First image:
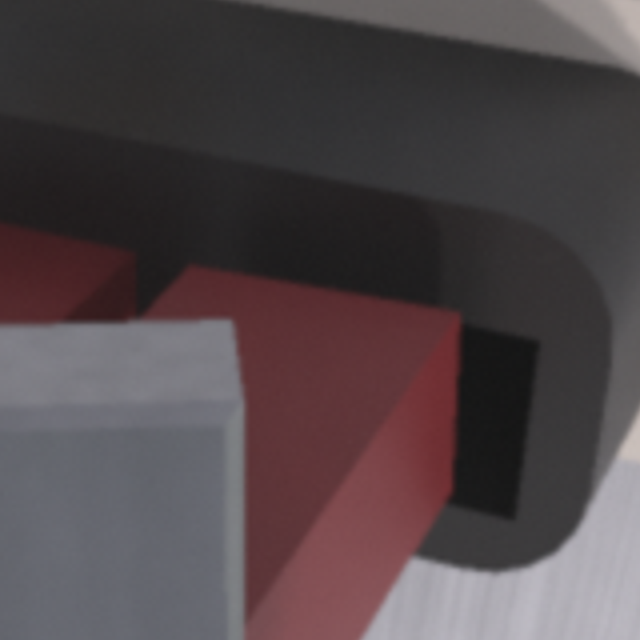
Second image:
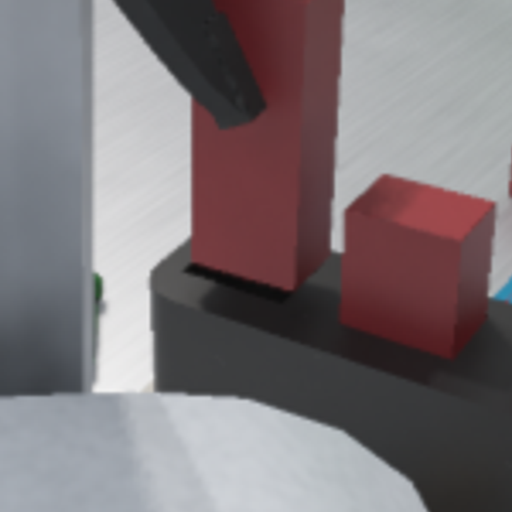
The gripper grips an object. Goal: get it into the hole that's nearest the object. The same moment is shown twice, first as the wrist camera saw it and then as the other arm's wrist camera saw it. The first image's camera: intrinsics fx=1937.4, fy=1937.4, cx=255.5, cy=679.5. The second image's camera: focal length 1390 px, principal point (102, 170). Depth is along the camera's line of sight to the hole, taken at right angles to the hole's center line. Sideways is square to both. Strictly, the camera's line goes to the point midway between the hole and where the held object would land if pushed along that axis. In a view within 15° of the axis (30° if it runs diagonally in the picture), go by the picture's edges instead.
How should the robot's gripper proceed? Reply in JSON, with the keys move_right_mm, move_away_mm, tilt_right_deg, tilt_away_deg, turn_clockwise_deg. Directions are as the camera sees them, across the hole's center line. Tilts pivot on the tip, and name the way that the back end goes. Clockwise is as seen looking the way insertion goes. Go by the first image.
{"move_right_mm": 6.9, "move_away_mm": 1.6, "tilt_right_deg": -1, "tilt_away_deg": -2, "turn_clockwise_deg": 3}
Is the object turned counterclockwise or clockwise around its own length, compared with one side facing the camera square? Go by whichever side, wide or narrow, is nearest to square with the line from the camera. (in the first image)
counterclockwise
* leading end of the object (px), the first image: (323, 378)
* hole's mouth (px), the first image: (393, 402)
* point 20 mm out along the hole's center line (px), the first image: (320, 500)
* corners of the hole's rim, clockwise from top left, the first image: (267, 281), (540, 340), (515, 521), (260, 458)
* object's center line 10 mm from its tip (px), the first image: (283, 430)
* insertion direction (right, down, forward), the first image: [0.38, -0.55, 0.74]
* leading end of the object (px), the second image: (260, 259)
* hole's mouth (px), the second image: (251, 268)
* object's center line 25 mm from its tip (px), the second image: (263, 163)
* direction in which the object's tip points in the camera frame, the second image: [0.02, 0.90, 0.43]
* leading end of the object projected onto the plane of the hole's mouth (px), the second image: (260, 283)
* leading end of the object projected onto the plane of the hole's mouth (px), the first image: (347, 349)
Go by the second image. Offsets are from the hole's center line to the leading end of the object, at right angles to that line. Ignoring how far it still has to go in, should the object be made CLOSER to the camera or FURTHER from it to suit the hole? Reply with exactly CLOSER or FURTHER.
FURTHER
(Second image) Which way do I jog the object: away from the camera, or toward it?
away
